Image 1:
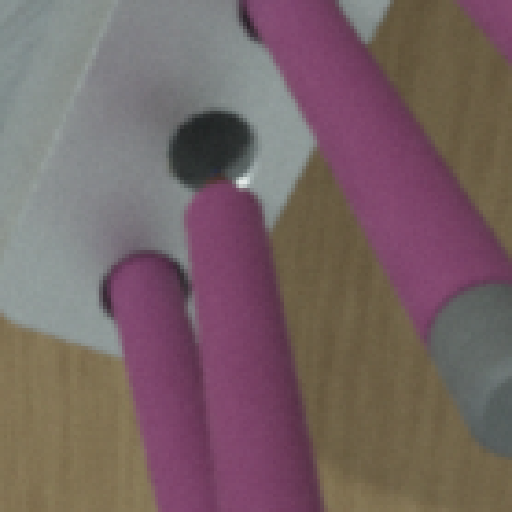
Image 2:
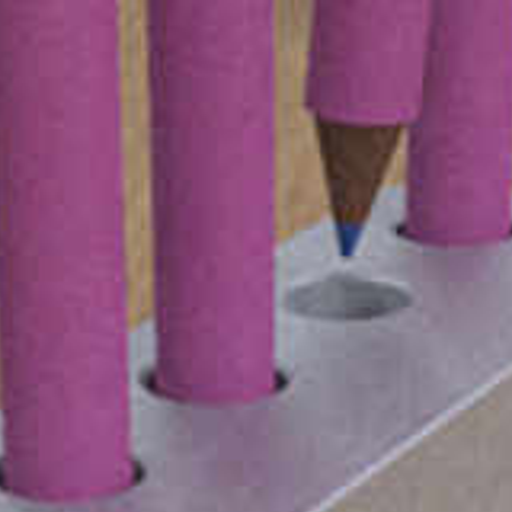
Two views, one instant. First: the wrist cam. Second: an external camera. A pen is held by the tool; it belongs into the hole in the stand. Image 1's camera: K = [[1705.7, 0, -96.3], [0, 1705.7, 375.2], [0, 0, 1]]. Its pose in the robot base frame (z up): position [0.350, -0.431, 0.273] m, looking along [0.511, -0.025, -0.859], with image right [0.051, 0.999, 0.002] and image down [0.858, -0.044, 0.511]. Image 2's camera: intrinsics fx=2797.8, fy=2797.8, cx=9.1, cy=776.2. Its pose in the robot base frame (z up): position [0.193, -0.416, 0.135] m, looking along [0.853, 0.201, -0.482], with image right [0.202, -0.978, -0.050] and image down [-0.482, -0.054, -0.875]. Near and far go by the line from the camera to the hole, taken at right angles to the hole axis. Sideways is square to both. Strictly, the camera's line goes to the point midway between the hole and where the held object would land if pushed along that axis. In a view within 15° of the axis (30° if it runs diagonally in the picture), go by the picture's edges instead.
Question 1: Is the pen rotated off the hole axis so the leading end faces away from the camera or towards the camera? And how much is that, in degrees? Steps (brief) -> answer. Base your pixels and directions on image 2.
If it were straight, the pen would be seen about 71° from end-on
It's seen about 72° from end-on
Its tail end leans 72 - 71 = 1° away from the camera, so its leading end points towards the camera
So: 1° towards

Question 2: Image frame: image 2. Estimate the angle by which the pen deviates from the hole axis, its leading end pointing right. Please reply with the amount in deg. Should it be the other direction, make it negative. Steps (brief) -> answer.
Leading end at (346, 256)
20 mm back along its center line: (366, 47)
If it were straight, that would be at (347, 47)
The difference has a component of 19.3 px right
At about 10.93 px/mm, that's 19.3 / 10.93 = 1.8 mm
Its tail end leans asin(1.8 / 20) = 5° that way, so its leading end points left
So: -5
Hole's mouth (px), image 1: (213, 154)
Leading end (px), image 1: (216, 173)
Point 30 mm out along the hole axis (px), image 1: (249, 246)
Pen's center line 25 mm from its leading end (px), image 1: (230, 255)
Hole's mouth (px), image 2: (344, 295)
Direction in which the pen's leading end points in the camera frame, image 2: [-0.04, 0.88, 0.48]
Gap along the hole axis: 3.4 mm
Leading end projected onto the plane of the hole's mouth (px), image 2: (345, 290)
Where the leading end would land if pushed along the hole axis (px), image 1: (212, 163)
